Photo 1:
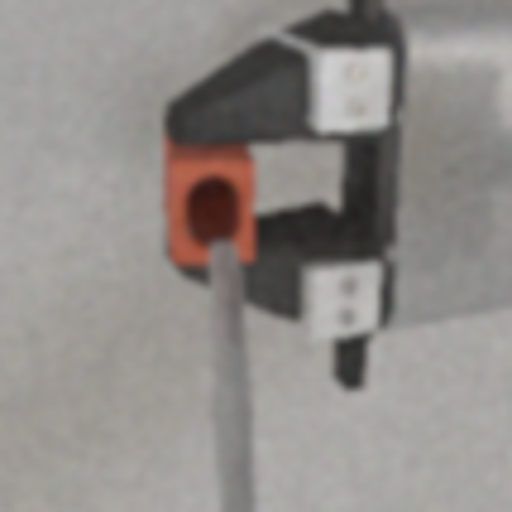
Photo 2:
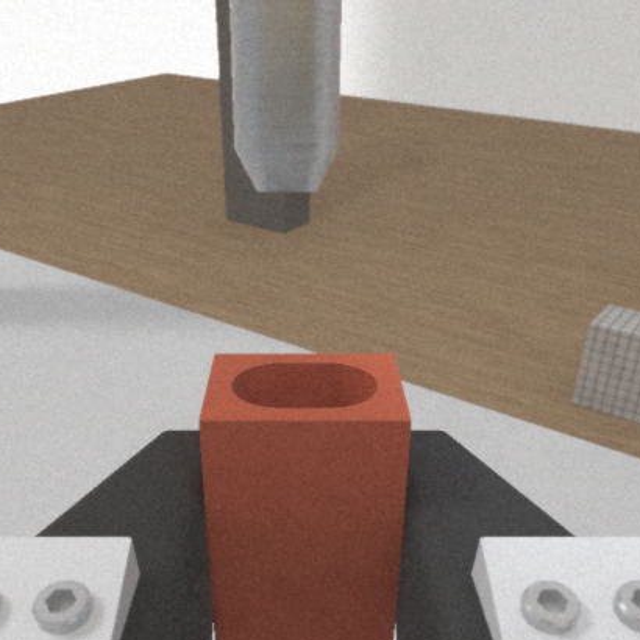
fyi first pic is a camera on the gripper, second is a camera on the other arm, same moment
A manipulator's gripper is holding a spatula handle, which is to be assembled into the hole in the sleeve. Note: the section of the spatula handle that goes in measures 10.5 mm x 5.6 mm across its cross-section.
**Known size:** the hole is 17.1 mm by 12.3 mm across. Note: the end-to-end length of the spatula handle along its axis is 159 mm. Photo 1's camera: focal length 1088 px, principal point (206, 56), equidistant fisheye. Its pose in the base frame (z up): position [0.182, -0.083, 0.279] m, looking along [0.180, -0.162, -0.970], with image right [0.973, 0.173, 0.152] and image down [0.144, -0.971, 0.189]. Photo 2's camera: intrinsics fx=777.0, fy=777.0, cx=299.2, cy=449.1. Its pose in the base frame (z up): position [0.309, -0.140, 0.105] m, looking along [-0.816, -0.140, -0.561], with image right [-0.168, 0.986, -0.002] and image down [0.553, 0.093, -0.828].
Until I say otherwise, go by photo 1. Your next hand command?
Tilt the spatula handle's rear end 4° to the right, pivoting on its leading end. Then push it straight in.
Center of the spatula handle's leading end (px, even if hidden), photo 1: (224, 258)
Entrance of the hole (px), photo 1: (213, 212)
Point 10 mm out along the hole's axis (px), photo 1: (217, 228)
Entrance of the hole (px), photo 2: (304, 384)
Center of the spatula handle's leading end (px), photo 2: (286, 190)
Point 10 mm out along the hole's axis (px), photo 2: (304, 302)
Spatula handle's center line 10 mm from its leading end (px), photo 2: (286, 82)
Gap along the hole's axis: 22 mm
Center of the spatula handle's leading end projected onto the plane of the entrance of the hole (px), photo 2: (288, 384)
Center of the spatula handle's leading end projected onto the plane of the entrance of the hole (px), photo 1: (213, 221)
